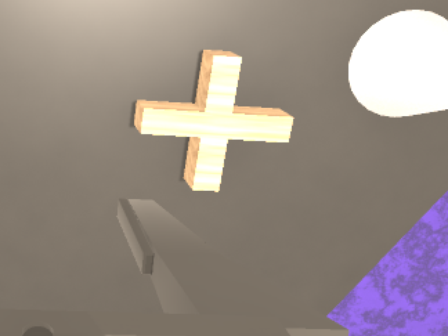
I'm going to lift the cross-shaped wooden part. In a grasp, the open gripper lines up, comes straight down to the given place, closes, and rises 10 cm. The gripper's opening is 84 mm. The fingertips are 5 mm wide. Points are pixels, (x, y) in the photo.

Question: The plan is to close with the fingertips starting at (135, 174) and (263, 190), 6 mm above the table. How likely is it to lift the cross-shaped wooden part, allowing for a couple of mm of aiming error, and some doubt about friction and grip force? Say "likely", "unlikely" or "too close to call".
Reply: too close to call
